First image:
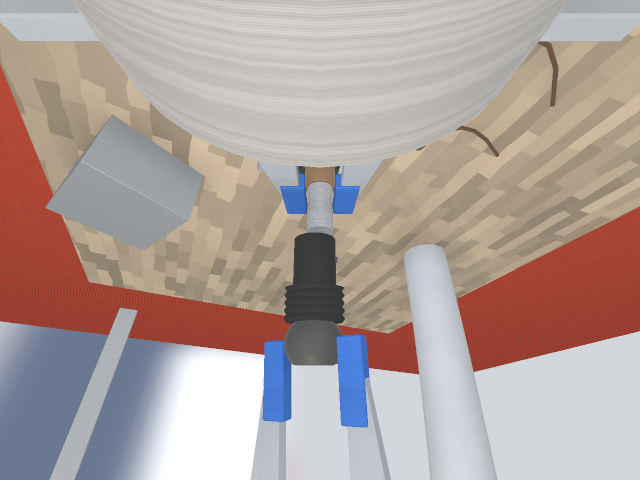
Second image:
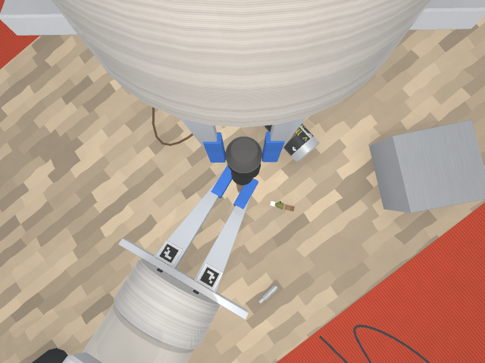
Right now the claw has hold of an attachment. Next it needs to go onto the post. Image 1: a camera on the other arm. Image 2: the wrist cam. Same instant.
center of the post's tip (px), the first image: (319, 232)
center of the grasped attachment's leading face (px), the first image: (314, 239)
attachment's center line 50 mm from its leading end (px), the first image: (314, 343)
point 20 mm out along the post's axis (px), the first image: (319, 267)
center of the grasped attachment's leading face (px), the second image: (242, 174)
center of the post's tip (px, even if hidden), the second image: (242, 170)
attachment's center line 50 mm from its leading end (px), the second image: (243, 154)
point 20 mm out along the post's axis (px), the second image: (242, 164)
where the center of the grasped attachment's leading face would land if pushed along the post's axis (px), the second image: (242, 176)
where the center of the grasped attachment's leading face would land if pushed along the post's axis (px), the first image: (315, 227)
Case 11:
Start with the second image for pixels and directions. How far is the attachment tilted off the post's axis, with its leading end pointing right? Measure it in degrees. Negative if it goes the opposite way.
-2
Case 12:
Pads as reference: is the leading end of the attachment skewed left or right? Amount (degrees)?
left, 2 deg
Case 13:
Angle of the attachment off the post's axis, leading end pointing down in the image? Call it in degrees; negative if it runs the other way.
3
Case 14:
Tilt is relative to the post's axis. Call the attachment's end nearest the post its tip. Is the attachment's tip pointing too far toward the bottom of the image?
Yes
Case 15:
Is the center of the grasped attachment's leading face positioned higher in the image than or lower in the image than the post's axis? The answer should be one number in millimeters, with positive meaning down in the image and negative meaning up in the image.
5.9
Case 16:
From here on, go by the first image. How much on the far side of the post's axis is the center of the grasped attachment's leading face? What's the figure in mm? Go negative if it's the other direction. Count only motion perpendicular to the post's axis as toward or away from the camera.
-5.3
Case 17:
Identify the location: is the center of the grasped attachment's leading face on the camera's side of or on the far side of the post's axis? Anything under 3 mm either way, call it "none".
camera's side
